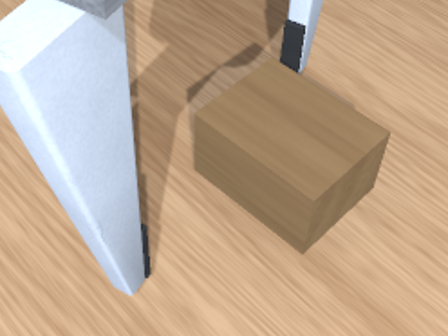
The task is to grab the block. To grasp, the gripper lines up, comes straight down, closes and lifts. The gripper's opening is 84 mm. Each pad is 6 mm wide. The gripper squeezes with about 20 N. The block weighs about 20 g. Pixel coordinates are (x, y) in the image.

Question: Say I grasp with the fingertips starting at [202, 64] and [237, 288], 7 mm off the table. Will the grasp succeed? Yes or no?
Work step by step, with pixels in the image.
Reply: Way in: clear.
The fingers overlap it by 18 mm from their tips.
They meet a corner or a slope.
That's too steep for friction to hold.
Answer: No
